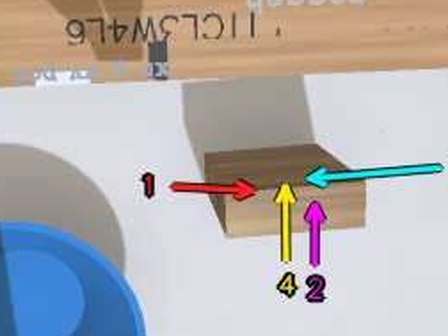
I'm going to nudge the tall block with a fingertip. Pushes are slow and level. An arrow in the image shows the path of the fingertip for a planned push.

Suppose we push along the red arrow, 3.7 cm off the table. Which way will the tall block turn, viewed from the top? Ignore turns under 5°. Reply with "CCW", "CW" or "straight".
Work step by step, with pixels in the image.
The push goes from (173, 186) to (252, 190).
In the image, it goes mostly right.
The center of mass is at (276, 186). Projected to the push's height, it's at (280, 191).
The push's line passes through the center of mass.
Pushing right, through the center of mass, slides it with almost no turn.
Answer: straight
